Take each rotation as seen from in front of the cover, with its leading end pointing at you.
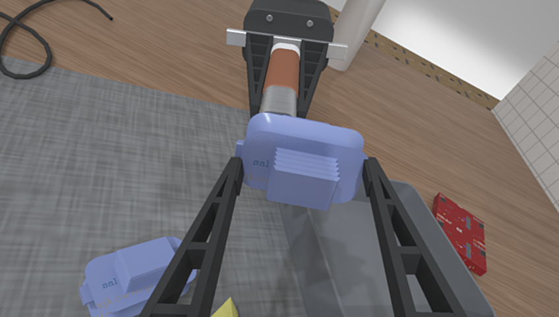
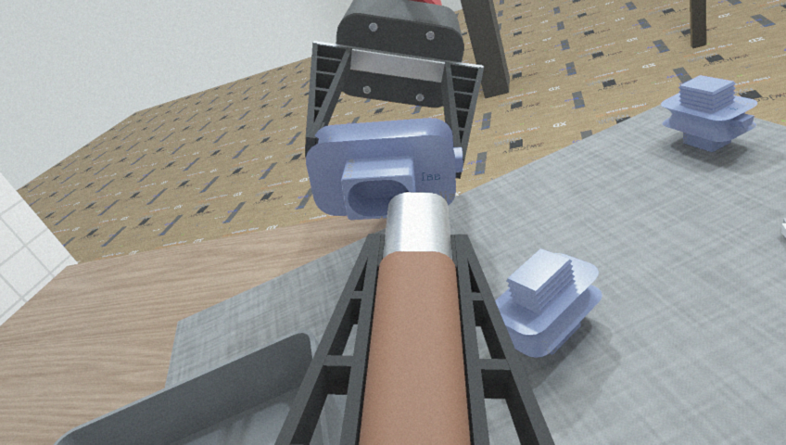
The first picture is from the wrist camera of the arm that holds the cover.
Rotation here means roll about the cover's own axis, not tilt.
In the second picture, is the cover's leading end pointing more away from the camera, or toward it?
Toward

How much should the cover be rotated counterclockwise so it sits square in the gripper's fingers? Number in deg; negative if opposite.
-13
